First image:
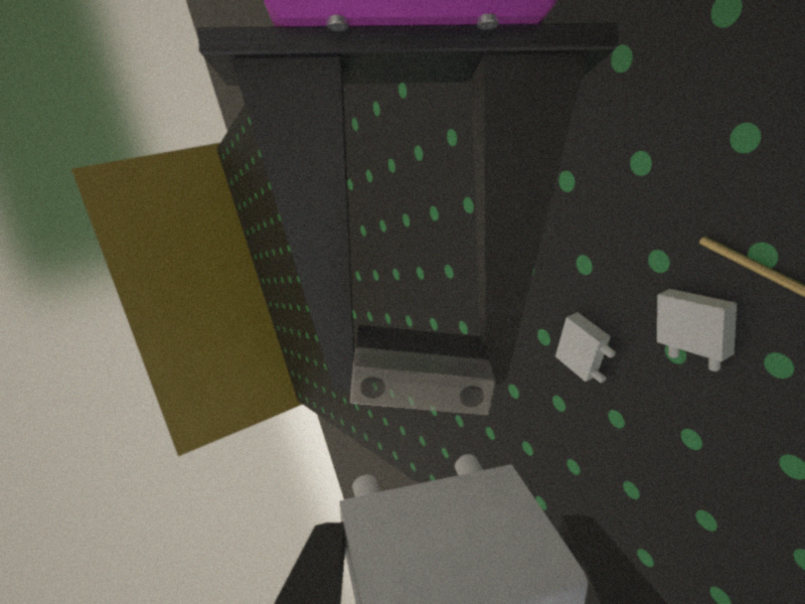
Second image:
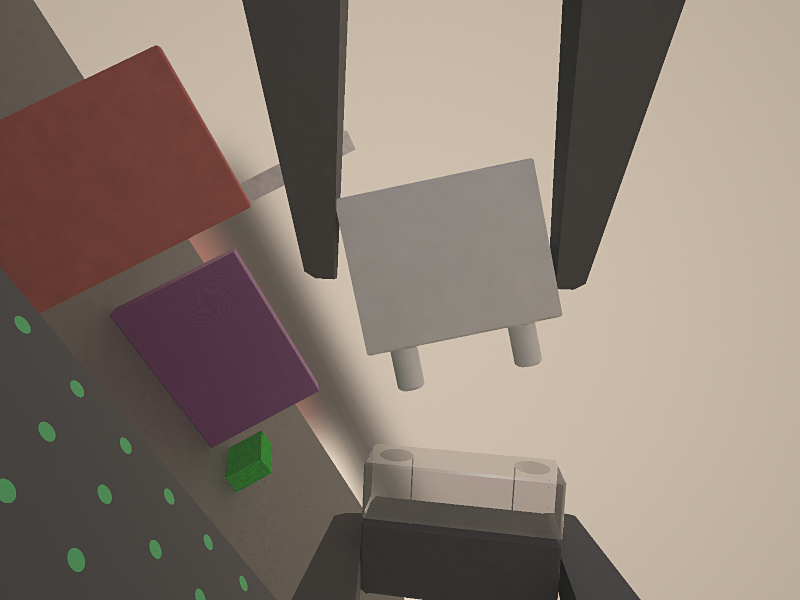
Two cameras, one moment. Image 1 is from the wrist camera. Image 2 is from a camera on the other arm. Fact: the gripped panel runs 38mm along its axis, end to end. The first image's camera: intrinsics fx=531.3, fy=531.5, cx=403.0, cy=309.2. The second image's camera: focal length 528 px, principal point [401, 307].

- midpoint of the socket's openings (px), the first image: [422, 392]
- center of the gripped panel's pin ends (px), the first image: [415, 472]
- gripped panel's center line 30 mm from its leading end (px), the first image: [465, 588]
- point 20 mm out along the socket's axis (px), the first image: [428, 446]
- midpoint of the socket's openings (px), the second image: [463, 461]
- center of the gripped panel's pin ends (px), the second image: [470, 376]
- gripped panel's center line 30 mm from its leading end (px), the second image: [440, 225]
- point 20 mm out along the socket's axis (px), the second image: [469, 347]
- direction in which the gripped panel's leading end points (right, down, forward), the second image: [0.20, 0.98, 0.07]
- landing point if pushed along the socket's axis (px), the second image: [466, 436]
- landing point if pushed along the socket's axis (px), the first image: [413, 438]
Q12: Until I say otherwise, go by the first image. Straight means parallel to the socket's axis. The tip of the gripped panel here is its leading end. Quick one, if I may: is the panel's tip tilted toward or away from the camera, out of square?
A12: Toward
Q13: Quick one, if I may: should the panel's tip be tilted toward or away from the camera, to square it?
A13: Away
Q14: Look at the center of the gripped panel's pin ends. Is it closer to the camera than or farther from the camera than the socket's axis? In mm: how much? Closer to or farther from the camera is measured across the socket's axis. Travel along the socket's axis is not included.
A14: farther, 12.9 mm
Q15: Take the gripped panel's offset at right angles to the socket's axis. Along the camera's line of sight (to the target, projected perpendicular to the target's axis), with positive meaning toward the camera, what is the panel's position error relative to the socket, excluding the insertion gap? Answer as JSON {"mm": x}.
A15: {"mm": -12.9}
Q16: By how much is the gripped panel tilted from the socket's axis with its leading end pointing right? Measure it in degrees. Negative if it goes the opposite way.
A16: -14
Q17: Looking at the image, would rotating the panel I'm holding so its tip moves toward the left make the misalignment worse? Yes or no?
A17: Yes
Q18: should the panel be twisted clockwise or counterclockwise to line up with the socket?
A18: clockwise
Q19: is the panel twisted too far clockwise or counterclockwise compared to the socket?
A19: counterclockwise
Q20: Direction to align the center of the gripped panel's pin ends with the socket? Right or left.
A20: right
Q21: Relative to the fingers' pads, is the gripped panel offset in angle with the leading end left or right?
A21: left
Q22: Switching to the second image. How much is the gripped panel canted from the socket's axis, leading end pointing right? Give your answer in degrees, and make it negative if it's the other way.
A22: 14
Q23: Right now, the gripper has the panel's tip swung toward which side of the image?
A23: Right
